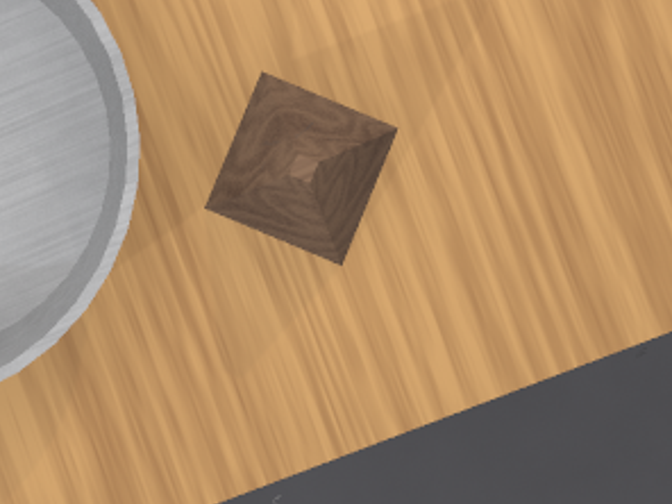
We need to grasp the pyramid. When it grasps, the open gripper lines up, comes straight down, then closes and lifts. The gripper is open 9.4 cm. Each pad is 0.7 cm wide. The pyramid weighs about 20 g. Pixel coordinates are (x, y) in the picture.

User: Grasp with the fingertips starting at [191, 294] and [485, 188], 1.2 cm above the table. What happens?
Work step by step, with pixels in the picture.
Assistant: Way in: clear.
The fingers overlap it by 0.4 cm from their tips.
They meet a corner or a slope.
That's too steep for friction to hold.
Answer: It slips out of the fingers as they lift.
